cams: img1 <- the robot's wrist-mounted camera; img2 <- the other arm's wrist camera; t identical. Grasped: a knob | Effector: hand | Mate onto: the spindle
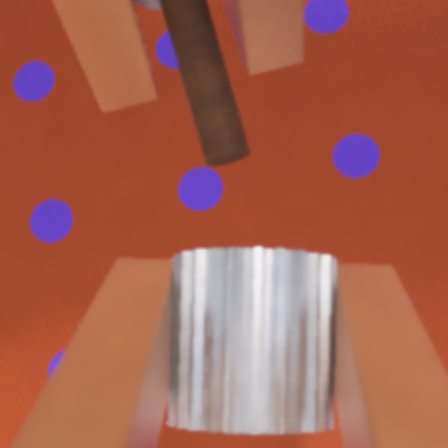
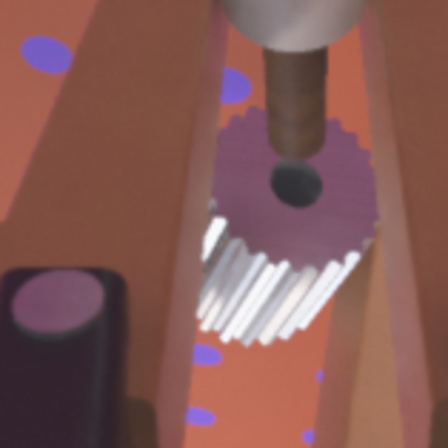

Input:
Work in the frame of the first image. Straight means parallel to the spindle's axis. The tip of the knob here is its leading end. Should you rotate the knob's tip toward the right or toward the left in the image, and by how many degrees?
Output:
Toward the left, 17°
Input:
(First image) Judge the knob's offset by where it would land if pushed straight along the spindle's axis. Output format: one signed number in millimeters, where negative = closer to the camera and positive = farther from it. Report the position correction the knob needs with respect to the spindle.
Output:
-2
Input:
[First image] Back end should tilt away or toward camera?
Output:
away
